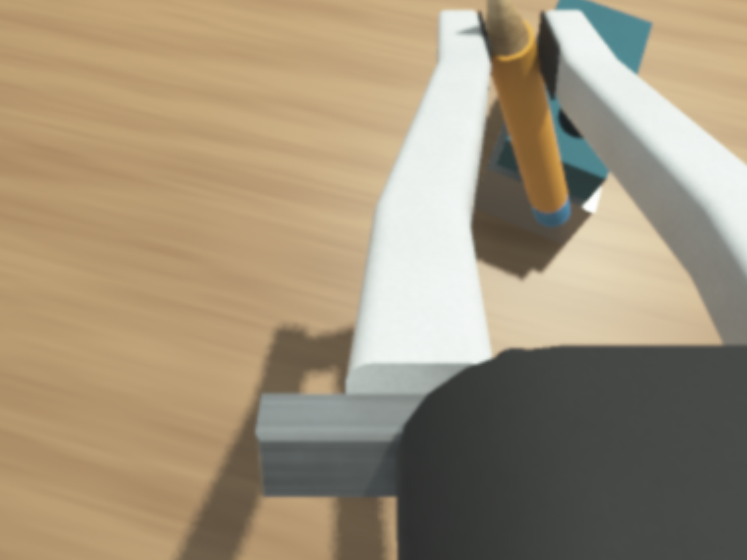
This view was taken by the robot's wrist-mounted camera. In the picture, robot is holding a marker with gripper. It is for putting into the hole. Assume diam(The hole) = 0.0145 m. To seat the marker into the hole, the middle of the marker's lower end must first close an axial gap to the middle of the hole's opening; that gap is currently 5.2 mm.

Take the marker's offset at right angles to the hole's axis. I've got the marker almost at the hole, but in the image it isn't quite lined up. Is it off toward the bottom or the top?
bottom
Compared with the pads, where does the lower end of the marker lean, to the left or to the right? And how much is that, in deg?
Right, 15.8°
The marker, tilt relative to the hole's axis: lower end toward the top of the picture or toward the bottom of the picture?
Down
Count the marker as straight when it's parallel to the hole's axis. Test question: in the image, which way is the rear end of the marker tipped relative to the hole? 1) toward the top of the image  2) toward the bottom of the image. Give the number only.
1
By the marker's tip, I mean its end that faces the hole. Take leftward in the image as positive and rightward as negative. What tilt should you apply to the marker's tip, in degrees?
16.6°
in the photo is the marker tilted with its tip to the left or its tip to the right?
right
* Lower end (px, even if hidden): (551, 210)
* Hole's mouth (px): (578, 119)
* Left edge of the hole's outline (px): (557, 119)
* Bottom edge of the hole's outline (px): (581, 138)
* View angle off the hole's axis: 27.4°
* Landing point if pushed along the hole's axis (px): (548, 215)
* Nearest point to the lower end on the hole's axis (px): (581, 113)
